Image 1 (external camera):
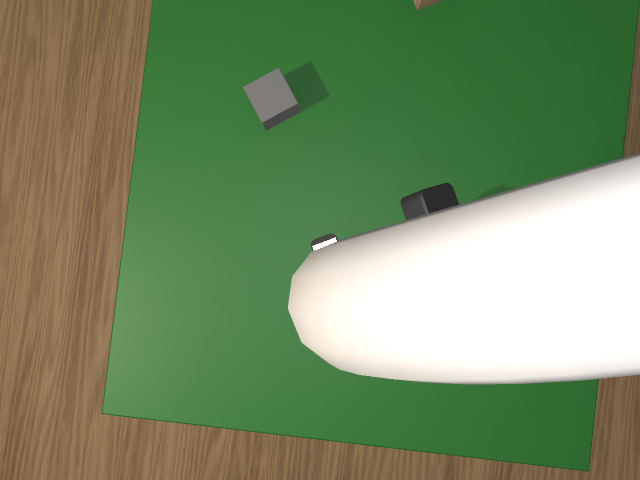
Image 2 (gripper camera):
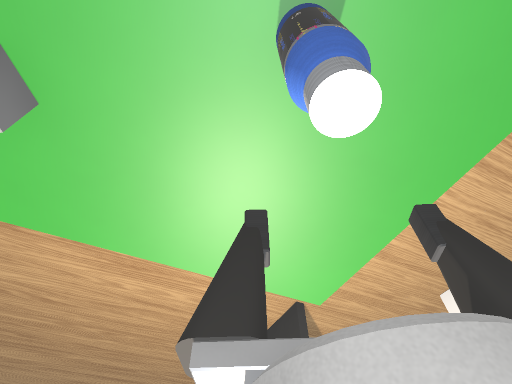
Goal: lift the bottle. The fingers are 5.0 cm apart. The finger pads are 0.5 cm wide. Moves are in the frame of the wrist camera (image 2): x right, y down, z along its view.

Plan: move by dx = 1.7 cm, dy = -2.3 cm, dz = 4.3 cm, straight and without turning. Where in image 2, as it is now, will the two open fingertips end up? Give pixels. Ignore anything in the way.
(298, 163) and (400, 159)

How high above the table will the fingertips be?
9.8 cm

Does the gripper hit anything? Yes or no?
No

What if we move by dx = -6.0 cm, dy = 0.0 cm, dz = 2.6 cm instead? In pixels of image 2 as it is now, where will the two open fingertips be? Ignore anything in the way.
(127, 212) and (242, 208)

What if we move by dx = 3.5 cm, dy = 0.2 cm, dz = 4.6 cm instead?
(333, 213) and (434, 210)
